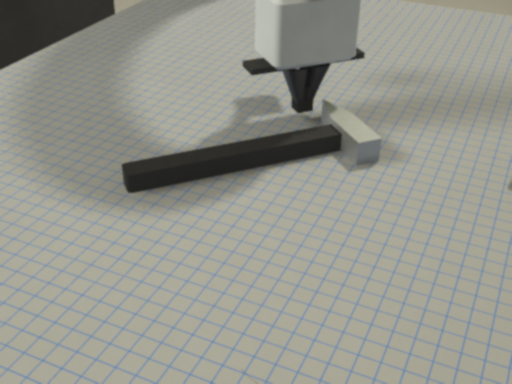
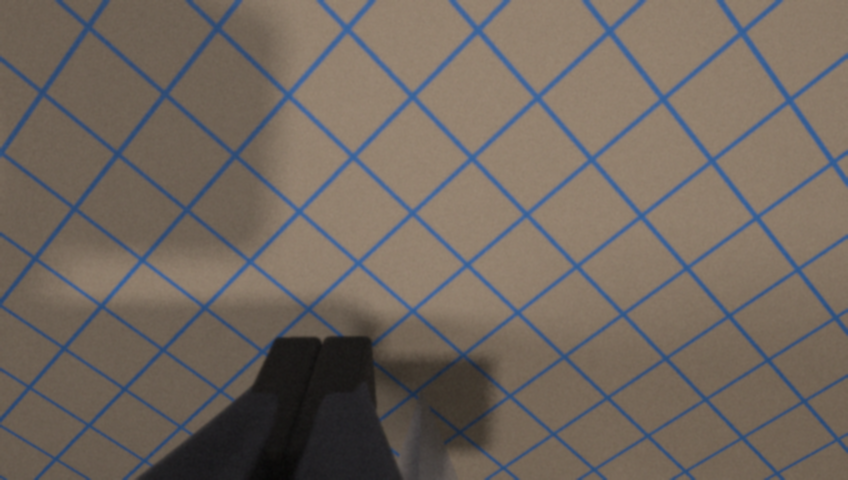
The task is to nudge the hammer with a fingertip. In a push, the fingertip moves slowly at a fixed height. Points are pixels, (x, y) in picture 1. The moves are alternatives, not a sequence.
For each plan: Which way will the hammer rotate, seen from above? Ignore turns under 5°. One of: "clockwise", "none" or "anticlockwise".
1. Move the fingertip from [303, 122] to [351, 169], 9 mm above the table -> anticlockwise
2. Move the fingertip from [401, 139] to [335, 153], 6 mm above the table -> clockwise
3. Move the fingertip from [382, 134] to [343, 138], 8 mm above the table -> none
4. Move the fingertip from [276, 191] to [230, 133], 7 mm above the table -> clockwise
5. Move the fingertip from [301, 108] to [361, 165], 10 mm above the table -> anticlockwise
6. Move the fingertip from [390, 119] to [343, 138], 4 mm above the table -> none
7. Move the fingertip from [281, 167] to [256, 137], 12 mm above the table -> clockwise
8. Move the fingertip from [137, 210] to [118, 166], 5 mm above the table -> clockwise
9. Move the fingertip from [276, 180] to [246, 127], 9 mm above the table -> clockwise
